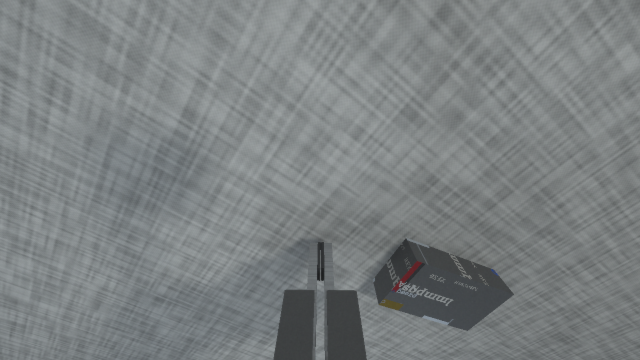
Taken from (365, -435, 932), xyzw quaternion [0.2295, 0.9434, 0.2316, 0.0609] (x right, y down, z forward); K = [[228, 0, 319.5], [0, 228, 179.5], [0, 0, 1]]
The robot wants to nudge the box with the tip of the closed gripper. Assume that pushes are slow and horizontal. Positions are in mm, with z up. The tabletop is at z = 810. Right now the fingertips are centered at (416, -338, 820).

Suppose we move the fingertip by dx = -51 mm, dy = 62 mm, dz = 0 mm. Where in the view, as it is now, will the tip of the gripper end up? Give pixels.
(424, 281)

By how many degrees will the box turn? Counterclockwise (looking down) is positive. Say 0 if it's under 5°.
0

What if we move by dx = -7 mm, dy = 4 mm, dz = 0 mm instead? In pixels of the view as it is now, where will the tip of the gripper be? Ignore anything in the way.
(332, 249)
